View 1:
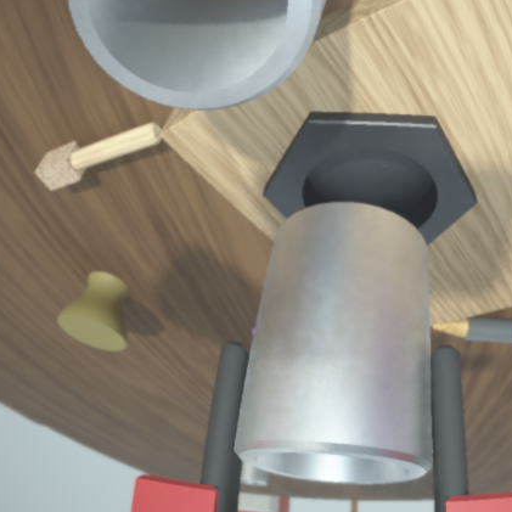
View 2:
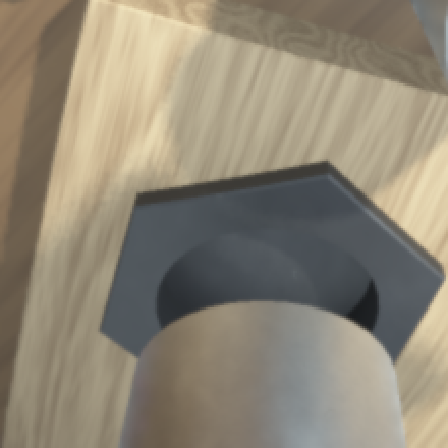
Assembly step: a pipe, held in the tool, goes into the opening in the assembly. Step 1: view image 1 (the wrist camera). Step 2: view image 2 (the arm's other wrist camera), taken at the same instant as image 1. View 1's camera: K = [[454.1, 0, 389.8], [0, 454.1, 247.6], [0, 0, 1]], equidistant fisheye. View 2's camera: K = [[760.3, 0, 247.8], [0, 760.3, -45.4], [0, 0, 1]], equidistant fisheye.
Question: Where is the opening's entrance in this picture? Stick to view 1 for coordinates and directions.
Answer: [369, 199]
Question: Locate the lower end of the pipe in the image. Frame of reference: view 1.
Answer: [350, 255]
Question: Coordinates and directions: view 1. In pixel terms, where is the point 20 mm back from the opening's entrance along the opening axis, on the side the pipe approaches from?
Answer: [367, 263]
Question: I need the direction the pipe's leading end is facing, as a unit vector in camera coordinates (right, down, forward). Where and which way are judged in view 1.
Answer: [0.03, -0.79, 0.62]
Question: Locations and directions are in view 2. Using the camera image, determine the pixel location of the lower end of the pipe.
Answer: [264, 393]
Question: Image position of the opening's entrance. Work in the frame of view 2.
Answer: [267, 313]
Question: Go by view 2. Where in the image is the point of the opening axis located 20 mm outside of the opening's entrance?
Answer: [265, 413]
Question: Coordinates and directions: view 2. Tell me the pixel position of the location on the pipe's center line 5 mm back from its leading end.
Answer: [263, 421]
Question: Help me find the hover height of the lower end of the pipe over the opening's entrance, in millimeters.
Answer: 20.4 mm
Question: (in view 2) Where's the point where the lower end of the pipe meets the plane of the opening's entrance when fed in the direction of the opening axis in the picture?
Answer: [266, 290]
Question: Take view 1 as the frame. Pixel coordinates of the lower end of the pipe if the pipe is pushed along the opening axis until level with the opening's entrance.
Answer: [354, 189]
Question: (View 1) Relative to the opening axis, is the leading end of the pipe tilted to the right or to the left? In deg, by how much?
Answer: right, 2°
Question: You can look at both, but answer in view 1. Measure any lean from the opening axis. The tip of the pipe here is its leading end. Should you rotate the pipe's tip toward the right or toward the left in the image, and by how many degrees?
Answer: Toward the left, 2°
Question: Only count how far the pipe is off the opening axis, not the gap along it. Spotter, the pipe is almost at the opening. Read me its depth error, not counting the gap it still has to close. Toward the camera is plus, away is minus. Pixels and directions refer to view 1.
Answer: +3.2 mm
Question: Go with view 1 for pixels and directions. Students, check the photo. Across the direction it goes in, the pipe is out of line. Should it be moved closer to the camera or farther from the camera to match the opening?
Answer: Farther
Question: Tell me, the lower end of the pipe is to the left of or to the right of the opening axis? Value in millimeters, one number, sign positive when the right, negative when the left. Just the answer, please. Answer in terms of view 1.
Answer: -3.9
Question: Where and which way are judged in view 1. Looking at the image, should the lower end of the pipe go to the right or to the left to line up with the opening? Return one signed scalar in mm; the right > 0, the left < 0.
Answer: +3.9
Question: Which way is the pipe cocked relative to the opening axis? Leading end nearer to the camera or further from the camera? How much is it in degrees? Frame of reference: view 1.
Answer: further, 1°
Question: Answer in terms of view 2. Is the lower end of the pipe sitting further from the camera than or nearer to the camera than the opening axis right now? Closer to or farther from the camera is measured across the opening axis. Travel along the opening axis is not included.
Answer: nearer
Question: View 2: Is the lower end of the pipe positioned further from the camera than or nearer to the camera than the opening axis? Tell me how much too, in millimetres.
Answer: nearer, 5.0 mm
